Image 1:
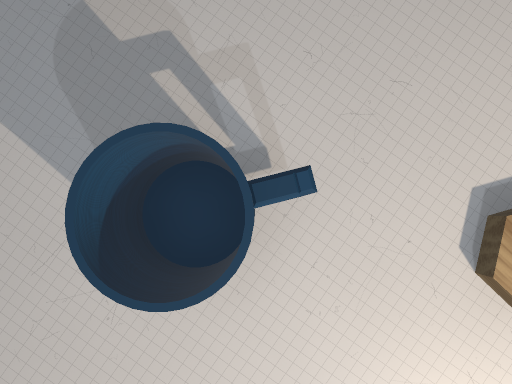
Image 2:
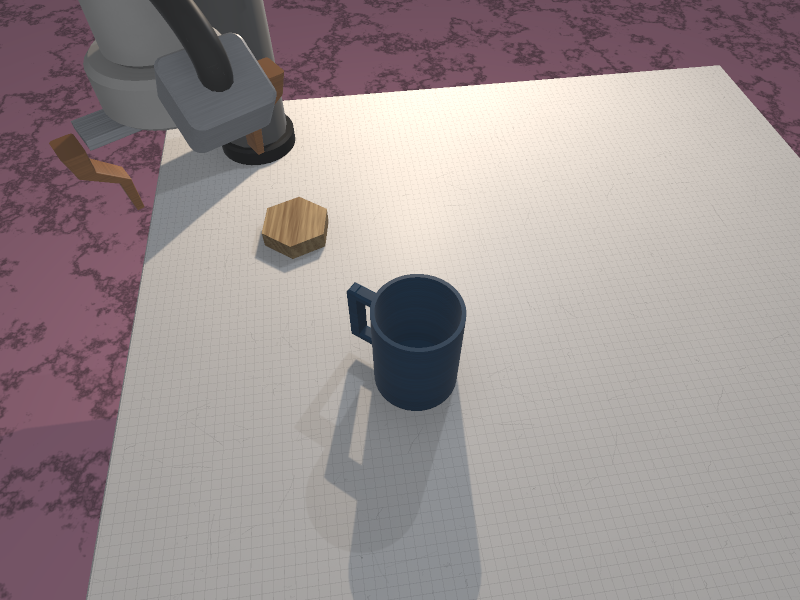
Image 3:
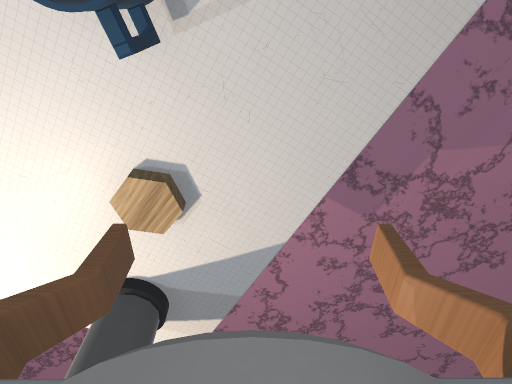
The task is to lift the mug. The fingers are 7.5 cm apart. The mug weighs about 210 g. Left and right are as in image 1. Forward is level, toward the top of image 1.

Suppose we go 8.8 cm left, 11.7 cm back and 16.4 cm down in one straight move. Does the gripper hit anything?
Yes.
